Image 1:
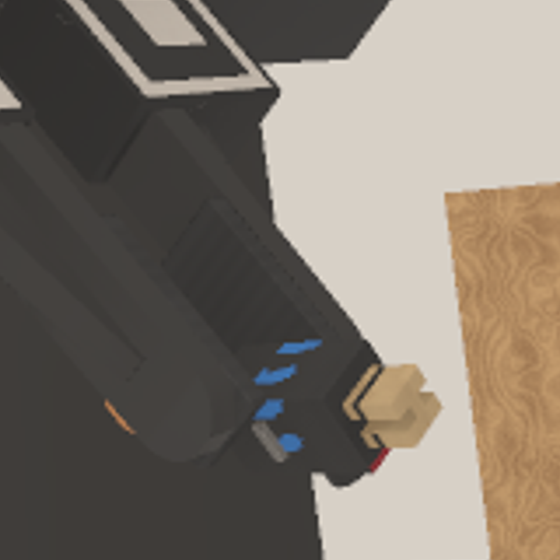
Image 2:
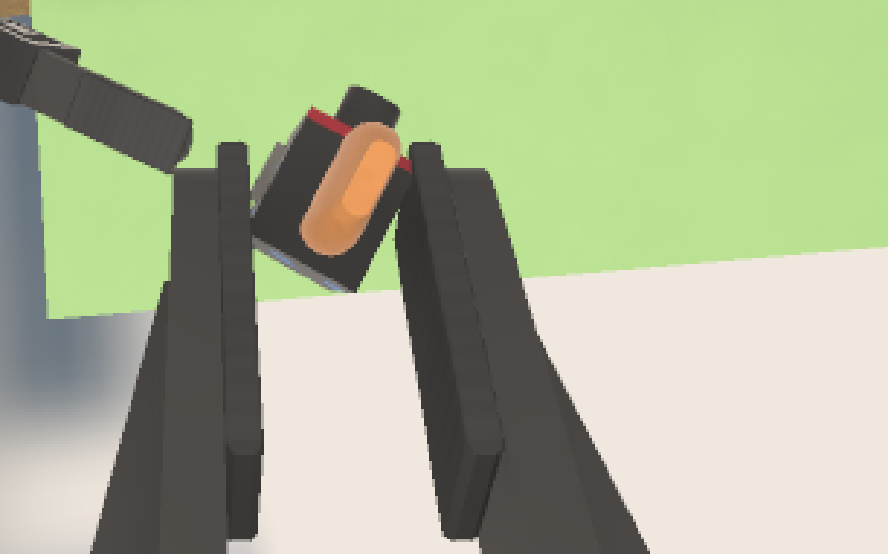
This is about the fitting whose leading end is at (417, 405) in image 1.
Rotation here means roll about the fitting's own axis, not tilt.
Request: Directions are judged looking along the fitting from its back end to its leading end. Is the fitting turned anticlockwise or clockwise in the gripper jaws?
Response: Clockwise
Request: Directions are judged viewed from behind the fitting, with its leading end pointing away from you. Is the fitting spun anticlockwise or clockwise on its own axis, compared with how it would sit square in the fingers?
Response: Clockwise
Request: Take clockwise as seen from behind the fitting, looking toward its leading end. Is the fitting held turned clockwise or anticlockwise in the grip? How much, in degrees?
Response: Clockwise, 29°
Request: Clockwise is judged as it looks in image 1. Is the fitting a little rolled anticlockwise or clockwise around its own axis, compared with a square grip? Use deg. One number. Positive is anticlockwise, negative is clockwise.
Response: 29
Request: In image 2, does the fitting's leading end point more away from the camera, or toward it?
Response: Away
